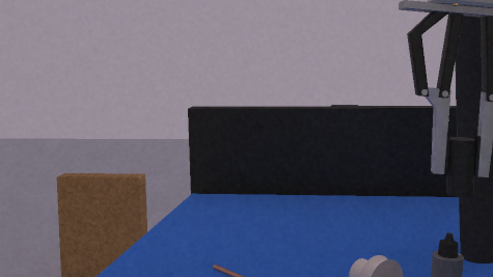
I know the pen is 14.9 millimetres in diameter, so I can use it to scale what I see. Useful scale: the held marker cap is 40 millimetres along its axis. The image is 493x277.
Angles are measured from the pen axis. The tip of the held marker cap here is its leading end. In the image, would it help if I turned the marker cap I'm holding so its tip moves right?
No

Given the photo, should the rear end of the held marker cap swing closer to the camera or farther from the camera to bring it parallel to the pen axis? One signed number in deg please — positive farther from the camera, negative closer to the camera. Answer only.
+1

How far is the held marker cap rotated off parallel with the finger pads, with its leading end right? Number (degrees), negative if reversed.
+3

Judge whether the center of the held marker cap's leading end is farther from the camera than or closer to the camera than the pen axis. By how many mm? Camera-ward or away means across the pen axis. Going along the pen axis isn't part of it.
Hard to tell from this view: probably between 7 mm closer and 5 mm farther. A closer look or another angle would help.
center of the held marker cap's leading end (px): [459, 194]
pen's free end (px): [449, 233]
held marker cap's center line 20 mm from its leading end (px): [460, 166]
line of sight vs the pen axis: 75°
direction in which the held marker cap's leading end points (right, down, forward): [-0.03, 1.00, -0.02]
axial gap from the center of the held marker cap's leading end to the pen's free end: 29 mm
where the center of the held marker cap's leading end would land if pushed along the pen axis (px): [456, 233]
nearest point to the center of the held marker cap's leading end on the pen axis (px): [452, 193]
